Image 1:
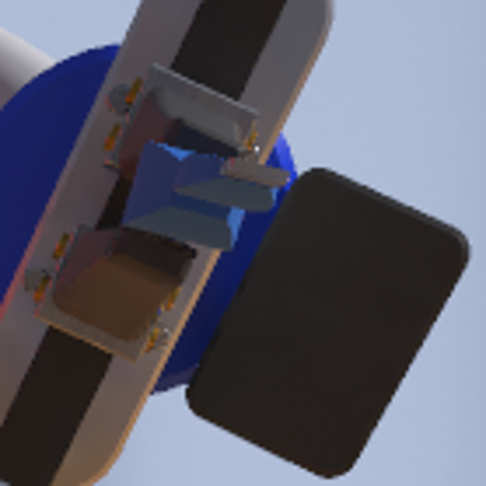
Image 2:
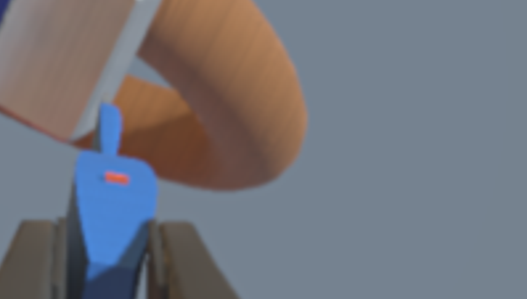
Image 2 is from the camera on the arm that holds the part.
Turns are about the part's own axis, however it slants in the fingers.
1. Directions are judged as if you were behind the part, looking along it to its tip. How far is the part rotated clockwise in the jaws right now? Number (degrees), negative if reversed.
+9.8
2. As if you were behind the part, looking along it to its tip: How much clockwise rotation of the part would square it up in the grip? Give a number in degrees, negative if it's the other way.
-9.8
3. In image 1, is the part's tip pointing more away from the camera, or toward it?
toward
